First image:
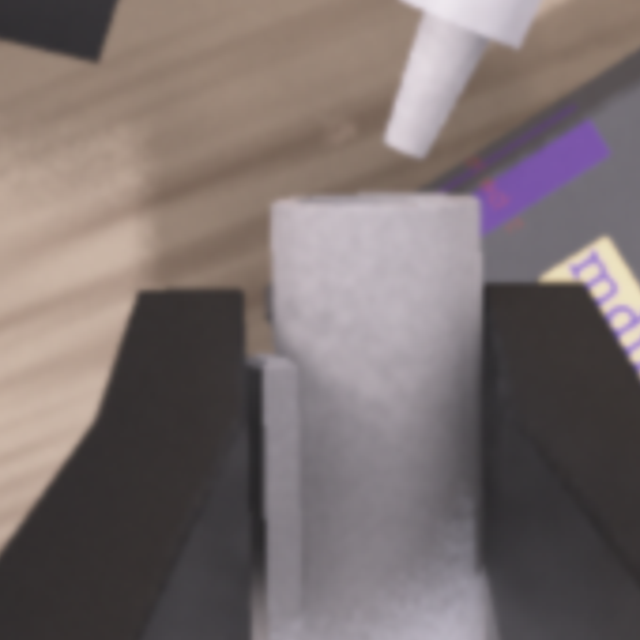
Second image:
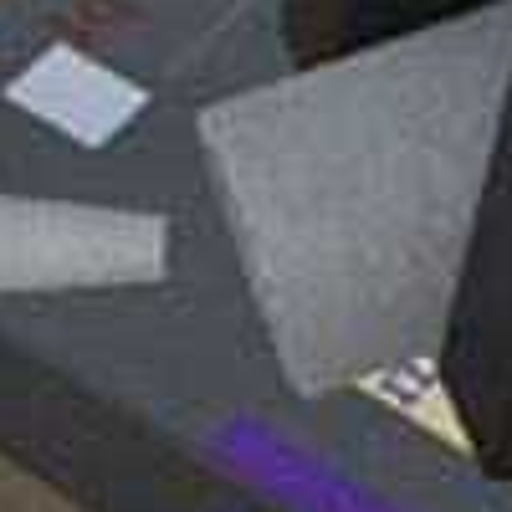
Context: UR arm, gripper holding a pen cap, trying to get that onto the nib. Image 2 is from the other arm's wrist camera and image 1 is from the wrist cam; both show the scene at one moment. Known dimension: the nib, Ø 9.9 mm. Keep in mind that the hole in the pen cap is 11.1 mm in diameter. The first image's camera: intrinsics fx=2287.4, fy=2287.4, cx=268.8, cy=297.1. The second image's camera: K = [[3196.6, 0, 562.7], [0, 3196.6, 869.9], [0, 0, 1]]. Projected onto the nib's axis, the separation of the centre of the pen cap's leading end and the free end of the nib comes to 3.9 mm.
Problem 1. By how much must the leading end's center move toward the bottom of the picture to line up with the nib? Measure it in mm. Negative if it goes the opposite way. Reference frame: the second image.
-0.4
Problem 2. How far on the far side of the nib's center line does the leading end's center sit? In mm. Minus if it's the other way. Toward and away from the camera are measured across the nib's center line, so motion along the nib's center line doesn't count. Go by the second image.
-0.2
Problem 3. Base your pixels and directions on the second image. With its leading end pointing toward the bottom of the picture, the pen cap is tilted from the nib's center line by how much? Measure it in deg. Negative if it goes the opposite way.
21
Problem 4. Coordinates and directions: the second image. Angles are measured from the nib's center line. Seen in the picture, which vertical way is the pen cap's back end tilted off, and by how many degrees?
Up, 21°
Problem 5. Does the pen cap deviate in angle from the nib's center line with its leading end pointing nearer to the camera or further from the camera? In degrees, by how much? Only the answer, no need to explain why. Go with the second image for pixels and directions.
nearer, 12°
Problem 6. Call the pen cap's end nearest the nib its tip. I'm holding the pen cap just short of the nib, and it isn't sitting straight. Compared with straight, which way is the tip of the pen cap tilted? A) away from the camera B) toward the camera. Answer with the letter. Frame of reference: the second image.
B
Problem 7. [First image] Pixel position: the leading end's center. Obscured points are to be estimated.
(375, 199)
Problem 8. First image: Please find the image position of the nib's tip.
(403, 149)
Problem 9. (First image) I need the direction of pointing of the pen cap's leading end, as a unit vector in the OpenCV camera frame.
[-0.02, -1.00, -0.10]
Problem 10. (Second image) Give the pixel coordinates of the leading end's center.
(249, 258)
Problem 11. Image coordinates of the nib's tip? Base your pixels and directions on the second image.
(168, 248)
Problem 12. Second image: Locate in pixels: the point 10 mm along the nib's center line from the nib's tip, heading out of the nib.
(375, 252)
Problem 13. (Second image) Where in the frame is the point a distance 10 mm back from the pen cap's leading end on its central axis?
(444, 187)
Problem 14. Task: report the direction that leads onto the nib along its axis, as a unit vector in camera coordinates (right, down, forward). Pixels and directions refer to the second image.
[-1.00, -0.03, 0.05]
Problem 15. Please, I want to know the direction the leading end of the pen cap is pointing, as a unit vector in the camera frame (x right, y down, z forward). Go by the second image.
[-0.93, 0.36, -0.08]
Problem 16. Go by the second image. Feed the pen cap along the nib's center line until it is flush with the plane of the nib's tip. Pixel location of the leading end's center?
(168, 256)
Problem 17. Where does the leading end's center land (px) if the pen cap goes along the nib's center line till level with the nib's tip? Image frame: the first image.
(398, 147)
